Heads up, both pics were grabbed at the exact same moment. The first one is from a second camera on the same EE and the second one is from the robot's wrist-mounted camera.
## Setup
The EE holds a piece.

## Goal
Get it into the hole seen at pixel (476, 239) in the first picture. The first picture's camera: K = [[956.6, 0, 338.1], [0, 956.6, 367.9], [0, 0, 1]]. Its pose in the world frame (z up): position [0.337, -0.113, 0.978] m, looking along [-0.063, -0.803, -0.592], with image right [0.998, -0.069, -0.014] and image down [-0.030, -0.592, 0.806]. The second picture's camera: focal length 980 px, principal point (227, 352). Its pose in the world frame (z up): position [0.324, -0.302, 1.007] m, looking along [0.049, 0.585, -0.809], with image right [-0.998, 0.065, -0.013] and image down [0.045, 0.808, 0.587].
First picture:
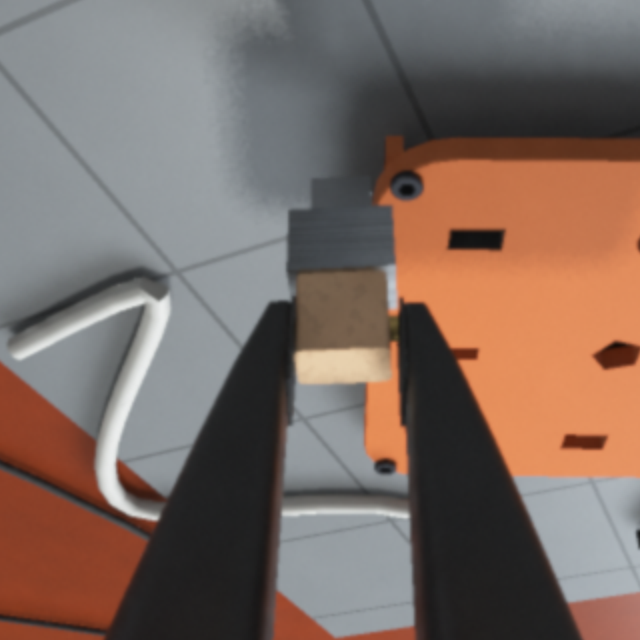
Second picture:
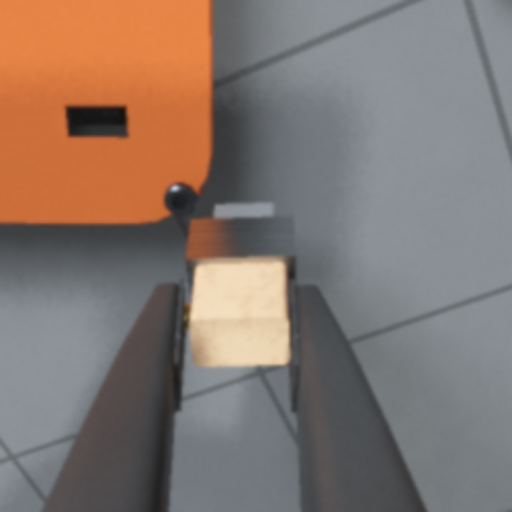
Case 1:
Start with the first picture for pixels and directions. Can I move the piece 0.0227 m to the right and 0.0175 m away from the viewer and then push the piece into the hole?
Not yet. Roll the piece 3° clockwise, as seen from its rear end. Then make that move, and slide it straight in.
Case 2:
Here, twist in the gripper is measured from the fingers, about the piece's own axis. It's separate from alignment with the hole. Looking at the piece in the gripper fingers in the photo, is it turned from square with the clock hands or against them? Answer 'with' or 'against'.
against
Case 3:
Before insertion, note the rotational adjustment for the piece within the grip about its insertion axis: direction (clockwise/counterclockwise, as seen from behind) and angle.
Clockwise, 3°
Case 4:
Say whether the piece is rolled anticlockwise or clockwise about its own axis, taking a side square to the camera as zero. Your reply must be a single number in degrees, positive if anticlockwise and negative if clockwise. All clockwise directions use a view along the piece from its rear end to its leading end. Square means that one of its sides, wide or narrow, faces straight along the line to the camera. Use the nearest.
3
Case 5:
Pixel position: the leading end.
(341, 188)
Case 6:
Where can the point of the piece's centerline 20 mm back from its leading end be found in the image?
(342, 279)
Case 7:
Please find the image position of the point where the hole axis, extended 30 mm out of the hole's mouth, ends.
(489, 374)
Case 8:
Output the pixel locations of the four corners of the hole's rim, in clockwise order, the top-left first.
(449, 228), (506, 229), (501, 250), (447, 250)
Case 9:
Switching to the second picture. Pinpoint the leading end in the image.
(245, 217)
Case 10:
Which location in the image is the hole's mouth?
(97, 121)
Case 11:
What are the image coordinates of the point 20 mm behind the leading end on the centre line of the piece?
(242, 279)
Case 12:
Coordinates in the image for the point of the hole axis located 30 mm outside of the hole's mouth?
(70, 207)
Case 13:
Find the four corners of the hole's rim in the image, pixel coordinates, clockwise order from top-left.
(64, 105), (126, 105), (128, 137), (67, 137)
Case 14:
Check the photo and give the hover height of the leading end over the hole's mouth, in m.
0.0034
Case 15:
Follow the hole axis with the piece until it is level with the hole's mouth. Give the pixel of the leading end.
(244, 207)
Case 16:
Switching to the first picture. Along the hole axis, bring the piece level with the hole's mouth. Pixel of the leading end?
(341, 174)
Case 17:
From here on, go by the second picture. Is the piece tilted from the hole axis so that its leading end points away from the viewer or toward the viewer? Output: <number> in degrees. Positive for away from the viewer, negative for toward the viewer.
0
